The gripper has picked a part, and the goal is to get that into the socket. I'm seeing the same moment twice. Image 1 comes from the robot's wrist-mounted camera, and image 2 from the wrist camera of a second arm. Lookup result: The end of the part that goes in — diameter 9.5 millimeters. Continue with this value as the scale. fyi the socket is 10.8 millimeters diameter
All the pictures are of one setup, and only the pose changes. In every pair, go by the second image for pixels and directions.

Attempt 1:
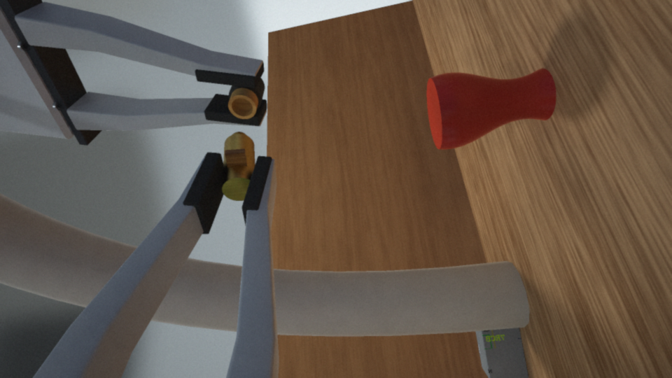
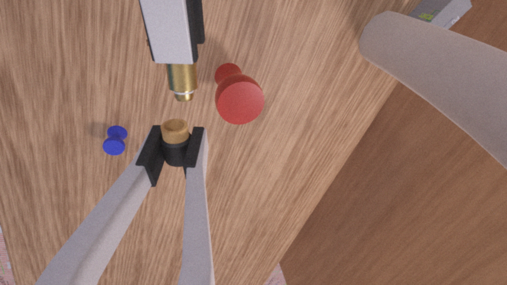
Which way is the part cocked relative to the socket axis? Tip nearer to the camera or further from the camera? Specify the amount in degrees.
nearer, 10 degrees
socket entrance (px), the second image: (174, 125)
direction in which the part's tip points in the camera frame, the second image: [-0.03, 0.89, 0.46]
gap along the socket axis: 1.59 cm

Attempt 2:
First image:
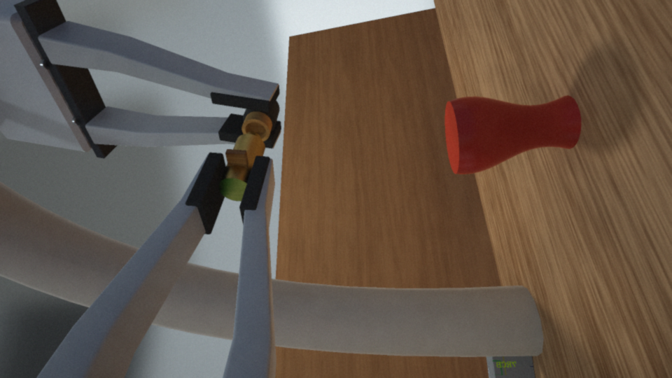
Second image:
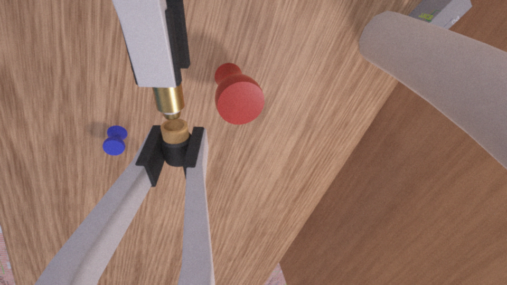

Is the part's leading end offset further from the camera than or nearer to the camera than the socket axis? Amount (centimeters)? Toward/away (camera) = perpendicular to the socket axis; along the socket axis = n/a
0.00 cm

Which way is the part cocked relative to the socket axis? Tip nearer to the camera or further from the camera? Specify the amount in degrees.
0 degrees
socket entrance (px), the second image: (174, 125)
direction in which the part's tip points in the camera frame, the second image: [-0.03, 0.79, 0.61]
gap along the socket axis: 0.59 cm

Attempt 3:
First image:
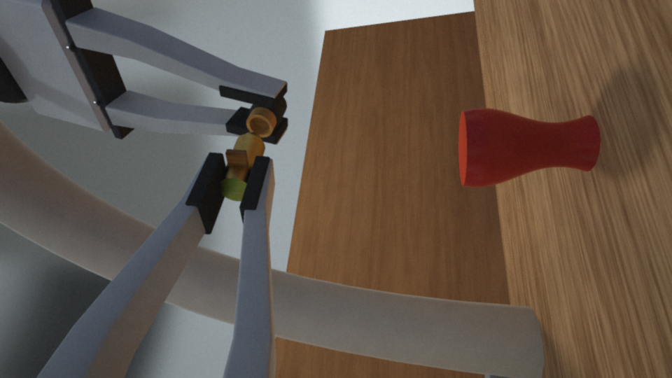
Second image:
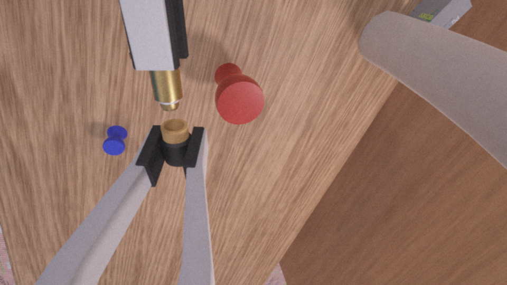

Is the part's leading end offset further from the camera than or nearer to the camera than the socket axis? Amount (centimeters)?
further, 0.05 cm

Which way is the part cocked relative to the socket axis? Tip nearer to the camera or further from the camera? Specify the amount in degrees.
nearer, 7 degrees
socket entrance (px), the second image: (174, 125)
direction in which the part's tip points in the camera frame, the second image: [-0.01, 0.86, 0.51]
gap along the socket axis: 1.05 cm

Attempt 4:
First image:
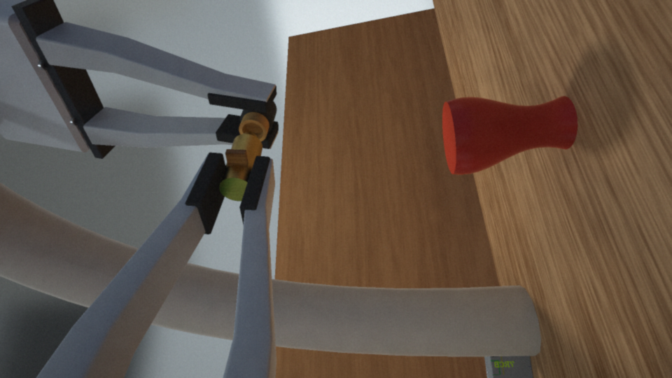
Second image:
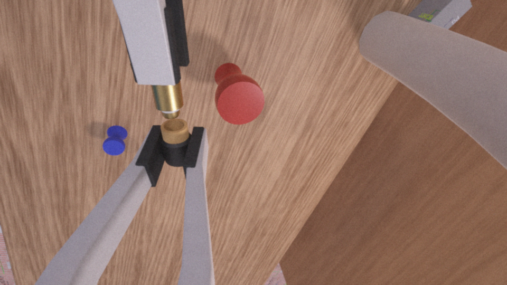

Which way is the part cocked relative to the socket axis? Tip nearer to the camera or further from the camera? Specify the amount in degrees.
nearer, 3 degrees
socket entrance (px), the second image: (174, 125)
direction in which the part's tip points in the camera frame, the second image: [-0.02, 0.83, 0.56]
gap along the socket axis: 0.63 cm

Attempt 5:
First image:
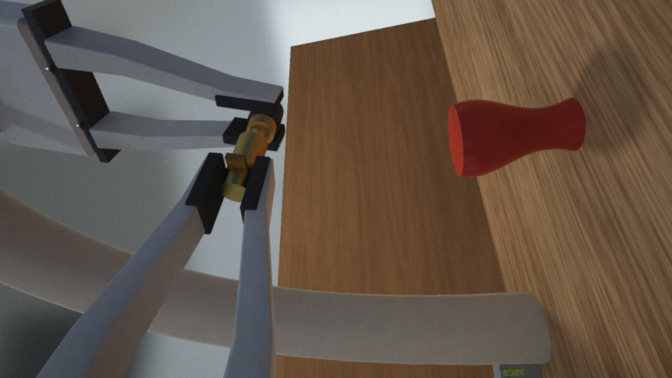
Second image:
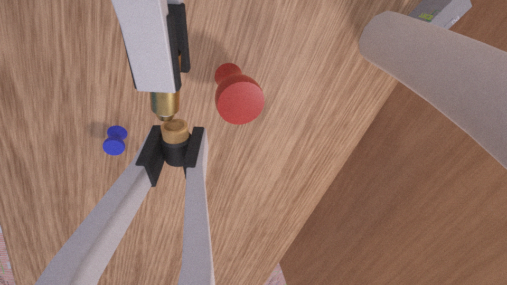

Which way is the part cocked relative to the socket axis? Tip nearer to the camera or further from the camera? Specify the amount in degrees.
further, 8 degrees
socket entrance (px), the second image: (174, 125)
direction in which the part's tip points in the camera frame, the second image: [-0.21, 0.73, 0.65]
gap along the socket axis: 0.54 cm

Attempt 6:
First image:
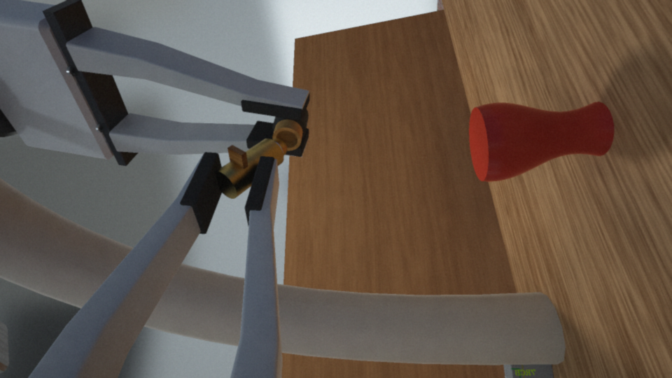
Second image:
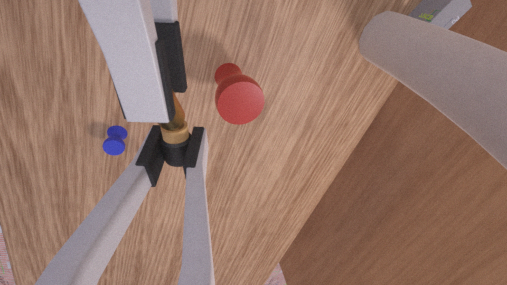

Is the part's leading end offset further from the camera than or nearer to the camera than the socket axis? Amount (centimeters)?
nearer, 0.26 cm

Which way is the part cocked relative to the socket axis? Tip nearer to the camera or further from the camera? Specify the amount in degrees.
further, 30 degrees
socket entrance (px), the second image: (174, 125)
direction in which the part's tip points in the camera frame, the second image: [0.00, 0.35, 0.94]
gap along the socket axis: 0.36 cm
